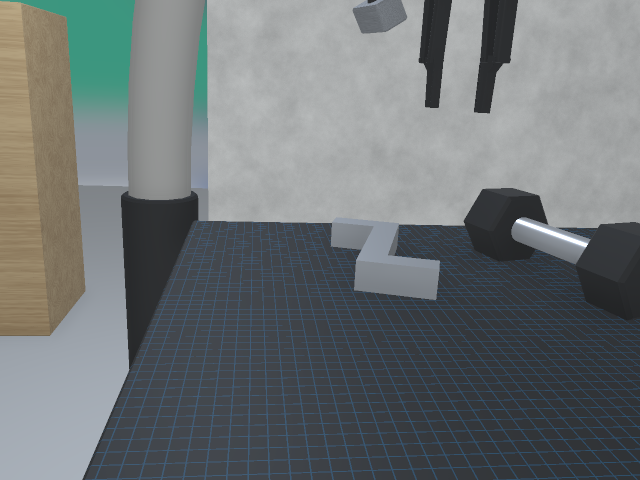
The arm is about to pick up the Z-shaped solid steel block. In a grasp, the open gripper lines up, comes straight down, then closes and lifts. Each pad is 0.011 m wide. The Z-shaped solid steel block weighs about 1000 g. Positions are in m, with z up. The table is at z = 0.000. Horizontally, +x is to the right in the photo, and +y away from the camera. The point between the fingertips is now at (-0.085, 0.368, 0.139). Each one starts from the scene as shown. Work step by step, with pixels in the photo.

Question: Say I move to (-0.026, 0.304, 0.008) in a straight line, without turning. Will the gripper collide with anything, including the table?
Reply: Path of the gripper's tip: (455, 110) to (518, 260)
Height above the table: 0.139 m to 0.008 m
After 0.103 m, a finger hits the dumbbell at (476, 199).
Answer: Yes.

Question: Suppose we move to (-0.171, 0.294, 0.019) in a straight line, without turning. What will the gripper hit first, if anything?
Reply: Path of the gripper's tip: (455, 110) to (364, 245)
Height above the table: 0.139 m to 0.019 m
After 0.157 m, a finger hits the Z-shaped solid steel block at (383, 249).
Answer: The Z-shaped solid steel block
